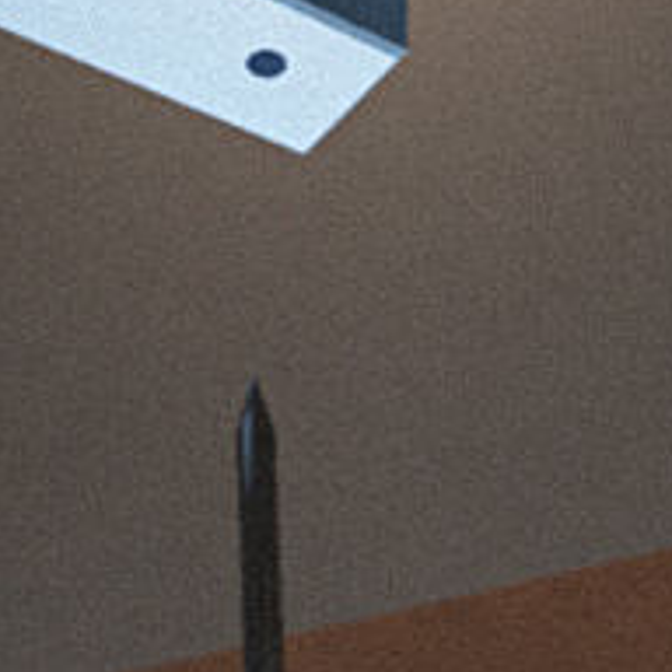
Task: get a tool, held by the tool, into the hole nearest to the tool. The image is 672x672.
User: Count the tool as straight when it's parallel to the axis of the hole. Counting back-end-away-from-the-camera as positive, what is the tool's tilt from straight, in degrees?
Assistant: 6.5 degrees
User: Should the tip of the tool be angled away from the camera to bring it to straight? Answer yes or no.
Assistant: yes
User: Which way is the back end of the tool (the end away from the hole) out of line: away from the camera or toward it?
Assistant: Away from the camera
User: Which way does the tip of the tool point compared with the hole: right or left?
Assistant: Left
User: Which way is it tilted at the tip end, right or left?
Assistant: left
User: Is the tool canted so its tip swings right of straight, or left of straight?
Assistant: Left
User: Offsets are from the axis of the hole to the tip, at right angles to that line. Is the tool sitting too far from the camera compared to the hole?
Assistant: Yes
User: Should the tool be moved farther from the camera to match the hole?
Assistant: No
